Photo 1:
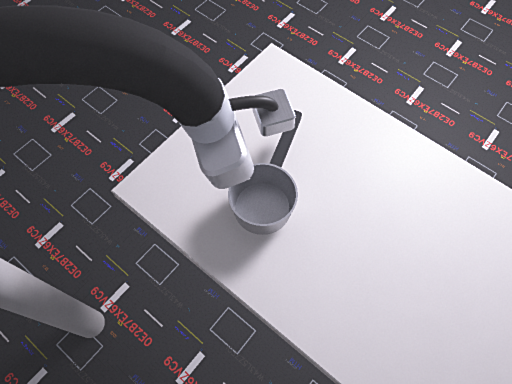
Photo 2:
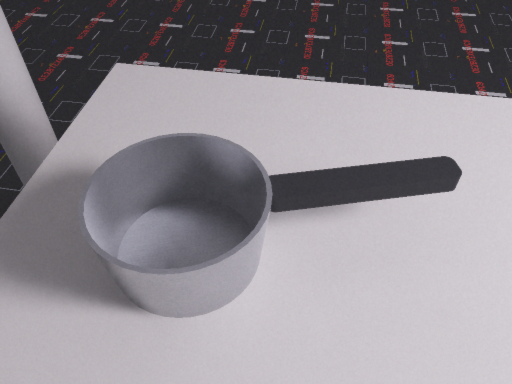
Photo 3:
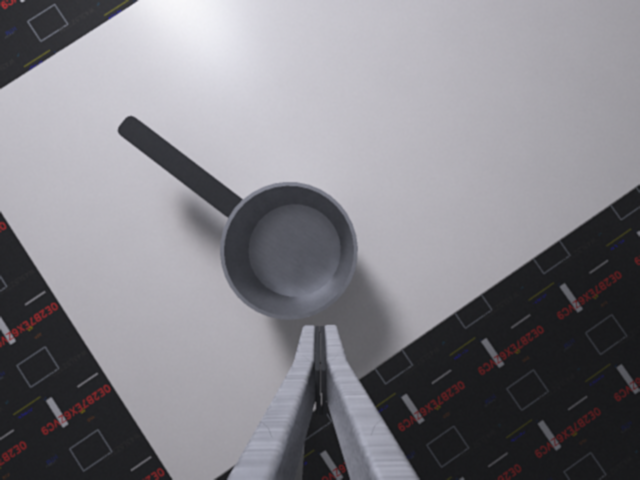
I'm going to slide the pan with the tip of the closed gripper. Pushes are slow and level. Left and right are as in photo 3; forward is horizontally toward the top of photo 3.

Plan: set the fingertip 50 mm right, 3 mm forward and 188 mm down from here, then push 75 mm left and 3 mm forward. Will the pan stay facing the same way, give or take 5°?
No
